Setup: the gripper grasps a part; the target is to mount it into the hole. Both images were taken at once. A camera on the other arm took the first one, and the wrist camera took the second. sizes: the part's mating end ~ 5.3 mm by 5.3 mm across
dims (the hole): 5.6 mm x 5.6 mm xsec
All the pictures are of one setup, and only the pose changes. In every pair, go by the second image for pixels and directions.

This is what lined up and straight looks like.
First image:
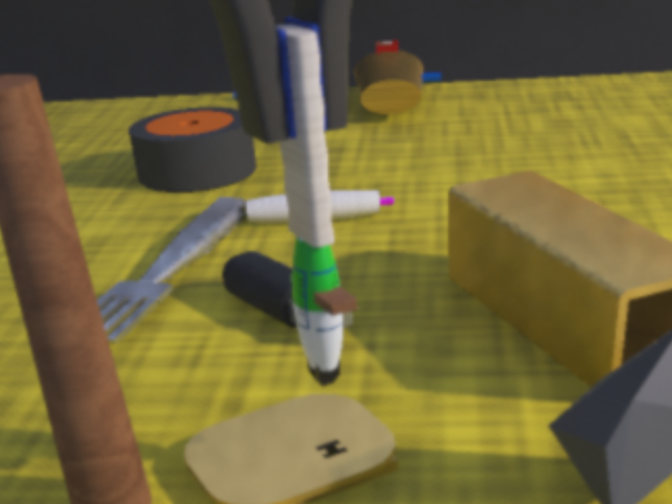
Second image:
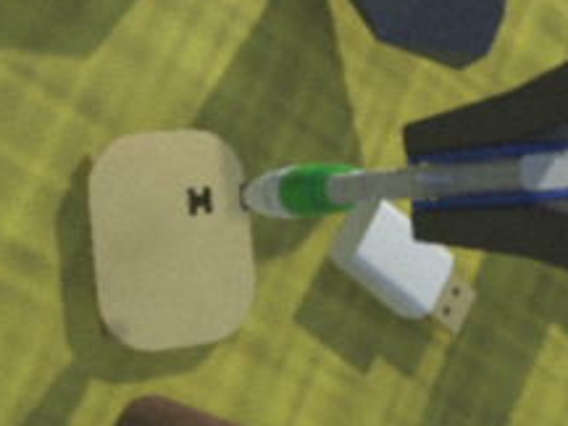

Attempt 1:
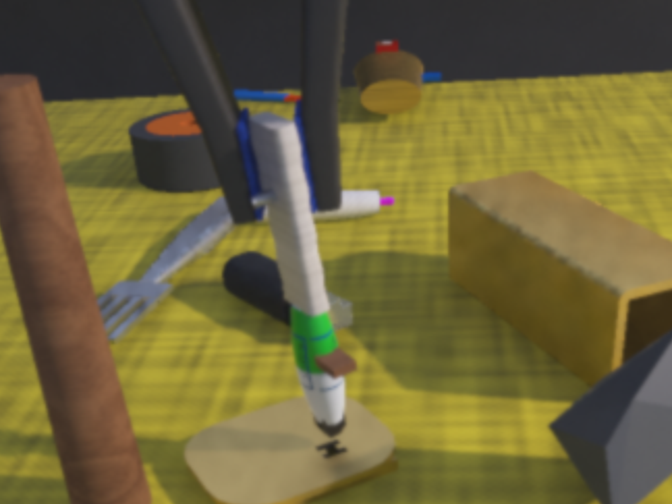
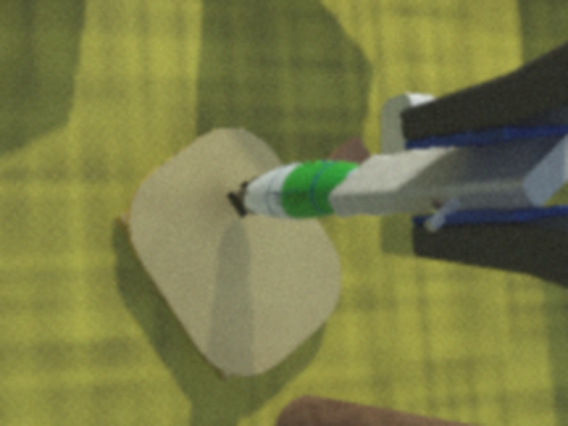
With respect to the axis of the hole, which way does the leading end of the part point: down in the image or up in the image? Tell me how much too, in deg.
5° up
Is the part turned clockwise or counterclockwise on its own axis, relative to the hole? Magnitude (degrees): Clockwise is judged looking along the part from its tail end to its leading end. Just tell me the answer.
3° counterclockwise
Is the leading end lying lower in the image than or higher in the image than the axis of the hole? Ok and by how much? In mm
0.6 mm higher
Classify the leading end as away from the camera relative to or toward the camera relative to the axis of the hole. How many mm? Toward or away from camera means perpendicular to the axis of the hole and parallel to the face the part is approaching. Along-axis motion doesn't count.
1.4 mm toward
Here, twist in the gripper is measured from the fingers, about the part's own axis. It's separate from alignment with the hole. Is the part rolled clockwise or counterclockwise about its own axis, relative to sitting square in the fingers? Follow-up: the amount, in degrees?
31° counterclockwise
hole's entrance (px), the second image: x=243, y=199
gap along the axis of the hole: 3.2 mm
